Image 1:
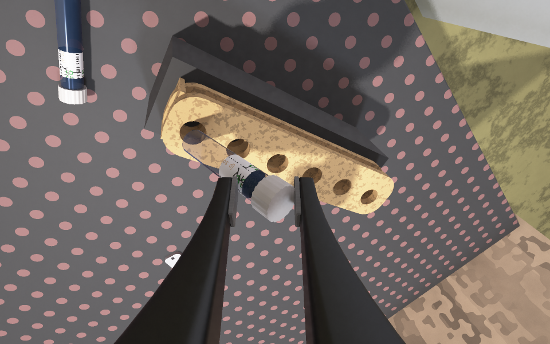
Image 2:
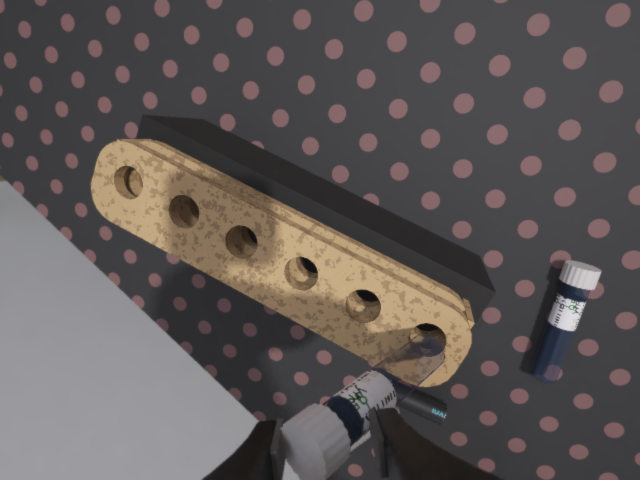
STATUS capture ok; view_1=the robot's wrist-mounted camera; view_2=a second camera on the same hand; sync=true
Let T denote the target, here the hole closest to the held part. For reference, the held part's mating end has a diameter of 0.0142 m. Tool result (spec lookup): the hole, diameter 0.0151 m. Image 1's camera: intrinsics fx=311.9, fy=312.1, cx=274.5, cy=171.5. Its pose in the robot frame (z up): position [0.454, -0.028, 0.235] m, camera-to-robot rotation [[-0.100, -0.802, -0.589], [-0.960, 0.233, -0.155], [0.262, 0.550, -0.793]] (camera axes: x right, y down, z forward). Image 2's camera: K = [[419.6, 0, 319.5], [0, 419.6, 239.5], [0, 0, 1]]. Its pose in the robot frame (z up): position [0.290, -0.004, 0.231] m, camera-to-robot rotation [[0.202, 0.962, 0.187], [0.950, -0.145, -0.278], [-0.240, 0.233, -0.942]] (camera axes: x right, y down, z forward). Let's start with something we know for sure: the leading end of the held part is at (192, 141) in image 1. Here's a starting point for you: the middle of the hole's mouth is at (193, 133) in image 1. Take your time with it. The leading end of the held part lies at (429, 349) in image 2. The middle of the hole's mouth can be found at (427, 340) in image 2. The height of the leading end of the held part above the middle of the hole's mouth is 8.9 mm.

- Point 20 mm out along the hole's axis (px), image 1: (195, 150)
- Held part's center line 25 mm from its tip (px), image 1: (219, 159)
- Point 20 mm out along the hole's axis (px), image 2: (427, 365)
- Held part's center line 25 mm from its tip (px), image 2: (394, 377)
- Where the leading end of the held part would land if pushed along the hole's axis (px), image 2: (428, 339)
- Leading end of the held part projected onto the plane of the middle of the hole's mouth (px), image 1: (192, 133)
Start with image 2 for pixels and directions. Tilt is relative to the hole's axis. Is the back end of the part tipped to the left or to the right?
left
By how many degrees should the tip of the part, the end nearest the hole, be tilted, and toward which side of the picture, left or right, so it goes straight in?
28° to the left
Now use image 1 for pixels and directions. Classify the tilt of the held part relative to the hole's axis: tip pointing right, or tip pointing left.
Left
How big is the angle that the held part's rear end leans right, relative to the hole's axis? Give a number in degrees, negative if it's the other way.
28
